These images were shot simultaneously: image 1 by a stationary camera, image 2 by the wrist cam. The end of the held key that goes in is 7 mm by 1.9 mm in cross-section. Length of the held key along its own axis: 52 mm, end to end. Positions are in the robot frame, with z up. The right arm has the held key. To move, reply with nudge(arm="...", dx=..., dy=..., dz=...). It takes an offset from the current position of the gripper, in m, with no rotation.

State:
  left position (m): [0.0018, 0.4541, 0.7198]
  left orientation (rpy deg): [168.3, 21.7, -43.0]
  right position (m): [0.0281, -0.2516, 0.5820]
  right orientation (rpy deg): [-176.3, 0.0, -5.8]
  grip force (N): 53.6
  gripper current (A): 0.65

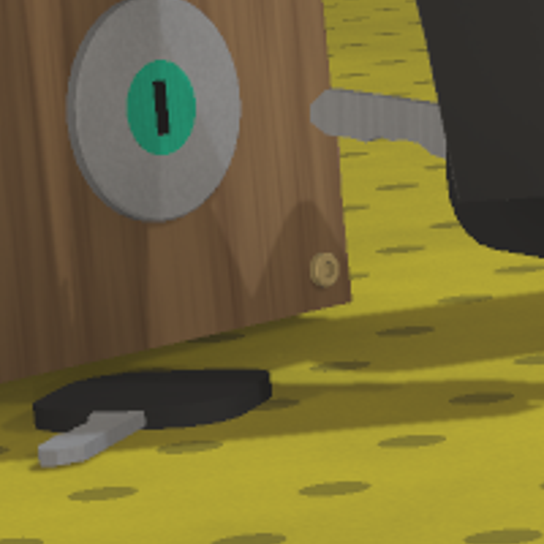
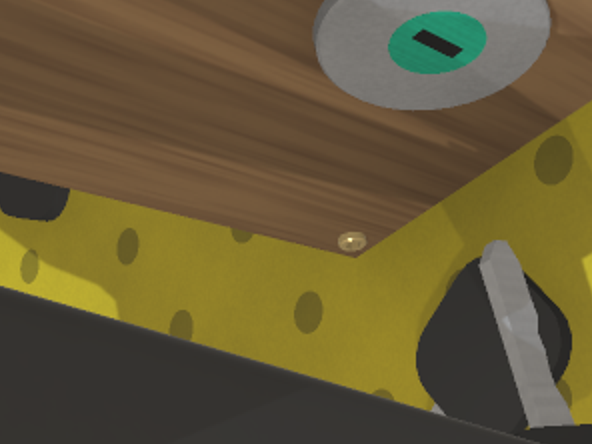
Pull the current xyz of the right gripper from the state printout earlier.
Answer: [0.0281, -0.2516, 0.5820]

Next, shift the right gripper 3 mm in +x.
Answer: nudge(arm="right", dx=0.0030, dy=0.0000, dz=0.0000)
